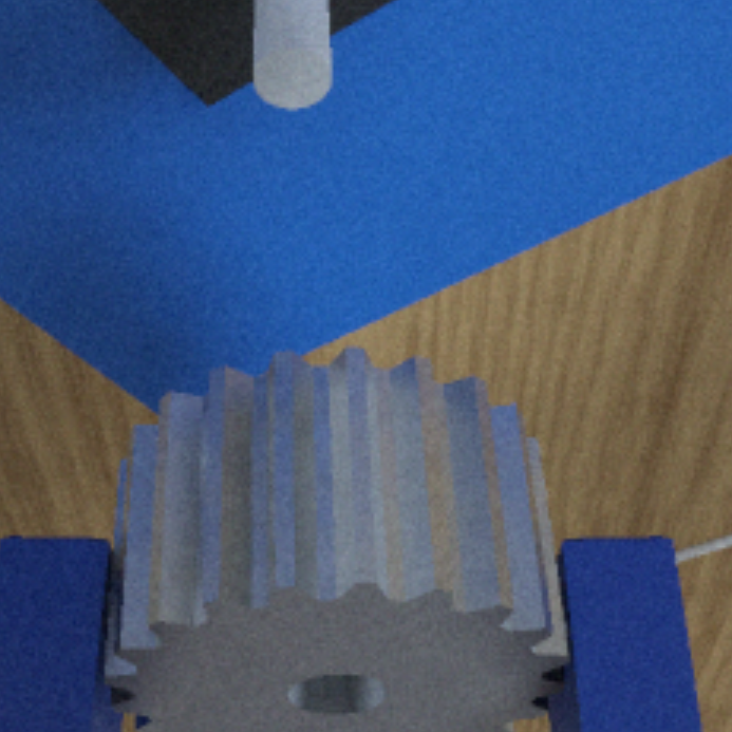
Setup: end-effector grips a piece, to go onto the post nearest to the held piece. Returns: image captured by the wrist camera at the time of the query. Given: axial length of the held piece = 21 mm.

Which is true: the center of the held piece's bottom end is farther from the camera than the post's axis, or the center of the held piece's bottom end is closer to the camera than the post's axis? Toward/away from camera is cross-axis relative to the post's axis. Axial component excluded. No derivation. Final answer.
Farther

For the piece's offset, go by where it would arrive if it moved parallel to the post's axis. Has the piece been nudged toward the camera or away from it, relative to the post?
Away from it
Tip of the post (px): (292, 78)
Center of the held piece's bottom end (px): (330, 480)
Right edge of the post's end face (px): (331, 78)
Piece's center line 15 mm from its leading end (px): (335, 632)
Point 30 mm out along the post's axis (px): (295, 316)
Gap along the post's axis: 33.8 mm
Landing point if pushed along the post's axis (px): (321, 211)
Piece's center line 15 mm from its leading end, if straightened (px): (335, 632)
